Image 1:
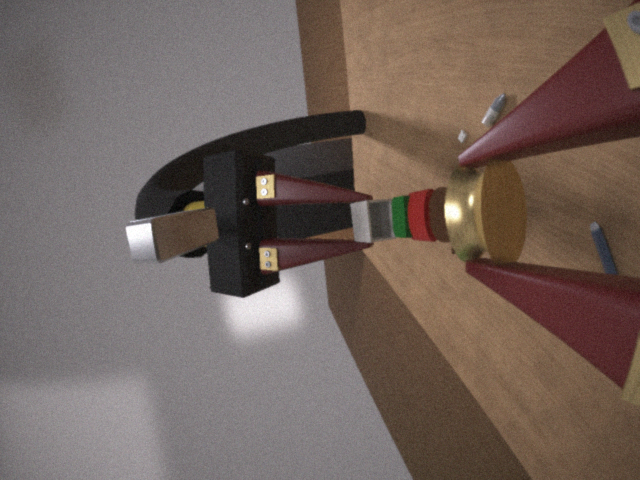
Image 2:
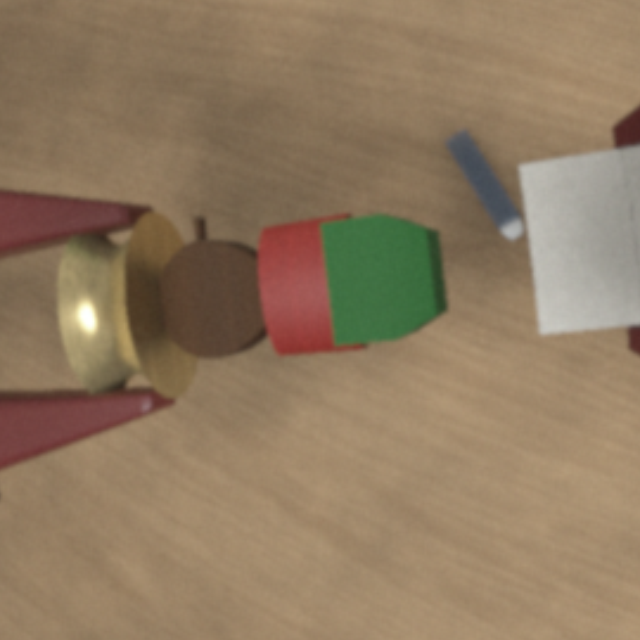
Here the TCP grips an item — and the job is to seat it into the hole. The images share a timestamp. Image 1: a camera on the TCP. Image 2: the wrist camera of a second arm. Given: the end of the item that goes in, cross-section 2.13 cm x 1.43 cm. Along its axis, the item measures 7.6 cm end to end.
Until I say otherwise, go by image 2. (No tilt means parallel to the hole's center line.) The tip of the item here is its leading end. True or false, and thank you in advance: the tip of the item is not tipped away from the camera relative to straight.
False
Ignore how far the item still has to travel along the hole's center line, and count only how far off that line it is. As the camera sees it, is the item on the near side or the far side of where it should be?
the far side
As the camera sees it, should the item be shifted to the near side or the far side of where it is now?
the near side
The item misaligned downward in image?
Yes
